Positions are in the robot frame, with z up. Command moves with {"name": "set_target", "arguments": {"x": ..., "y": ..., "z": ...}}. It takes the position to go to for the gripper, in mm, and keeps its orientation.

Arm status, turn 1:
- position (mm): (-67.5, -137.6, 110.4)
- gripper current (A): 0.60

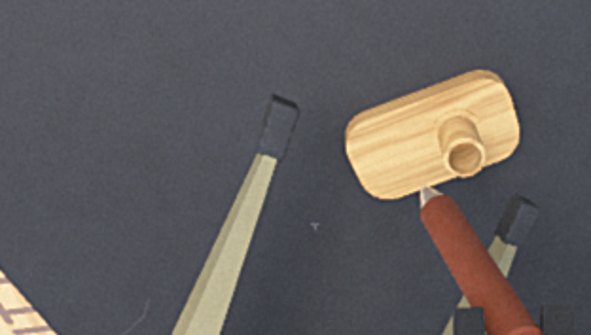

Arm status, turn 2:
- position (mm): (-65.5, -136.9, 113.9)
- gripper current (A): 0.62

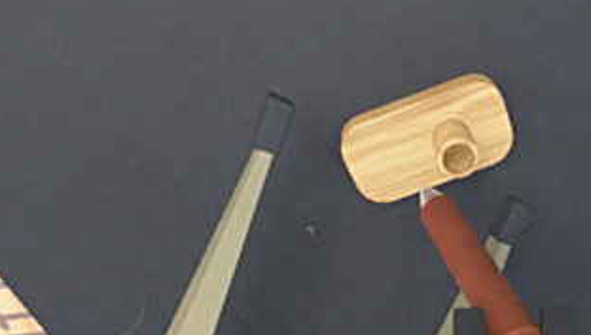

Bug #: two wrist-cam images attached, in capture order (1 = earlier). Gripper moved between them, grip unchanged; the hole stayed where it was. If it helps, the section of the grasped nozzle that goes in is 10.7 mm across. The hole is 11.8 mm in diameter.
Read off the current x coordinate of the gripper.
-65.5 mm
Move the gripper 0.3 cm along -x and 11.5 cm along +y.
{"name": "set_target", "arguments": {"x": -68.5, "y": -21.9, "z": 113.9}}
